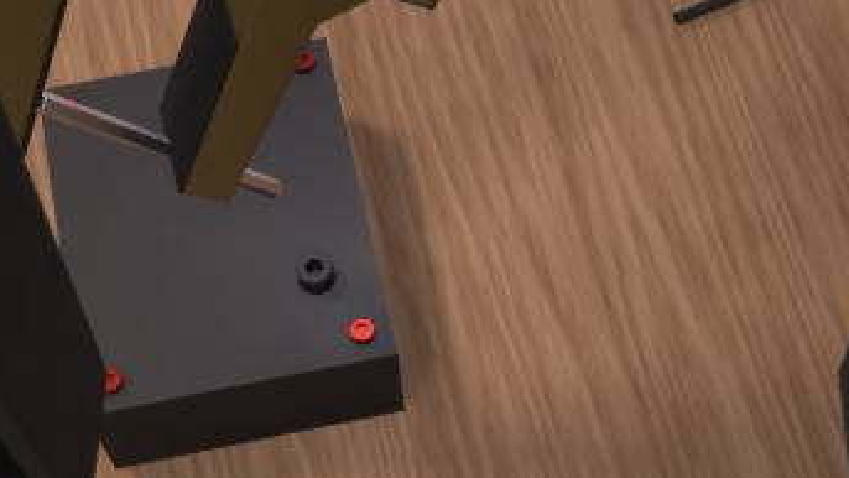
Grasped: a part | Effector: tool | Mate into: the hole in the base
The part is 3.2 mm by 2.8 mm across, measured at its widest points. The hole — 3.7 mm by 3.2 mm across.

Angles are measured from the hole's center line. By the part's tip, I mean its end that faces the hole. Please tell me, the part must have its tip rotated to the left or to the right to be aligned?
To the left.
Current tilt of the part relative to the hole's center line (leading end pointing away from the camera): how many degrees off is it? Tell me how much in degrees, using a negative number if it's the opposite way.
14
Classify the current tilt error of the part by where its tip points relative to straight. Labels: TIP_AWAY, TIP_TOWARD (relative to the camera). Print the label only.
TIP_AWAY
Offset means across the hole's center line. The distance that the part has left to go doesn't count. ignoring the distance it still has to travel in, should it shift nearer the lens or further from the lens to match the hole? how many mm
nearer the lens, 6.1 mm
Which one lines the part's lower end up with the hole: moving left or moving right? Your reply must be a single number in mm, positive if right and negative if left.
3.7
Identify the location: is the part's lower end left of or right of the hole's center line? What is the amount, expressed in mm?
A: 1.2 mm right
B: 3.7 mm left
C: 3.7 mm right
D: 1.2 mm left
B
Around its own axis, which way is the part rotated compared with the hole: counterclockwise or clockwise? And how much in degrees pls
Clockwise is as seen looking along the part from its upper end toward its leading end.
Unclear from this view: somewhere between 15° counterclockwise and 53° counterclockwise. A closer look or another angle would help.
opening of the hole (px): (314, 266)
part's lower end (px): (275, 189)
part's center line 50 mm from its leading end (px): (66, 111)
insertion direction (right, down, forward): [0.01, 0.33, 0.94]
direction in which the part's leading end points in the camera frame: [0.46, -0.03, 0.89]
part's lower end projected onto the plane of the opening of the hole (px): (288, 242)
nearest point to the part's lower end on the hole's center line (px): (303, 214)
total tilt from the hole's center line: 34°
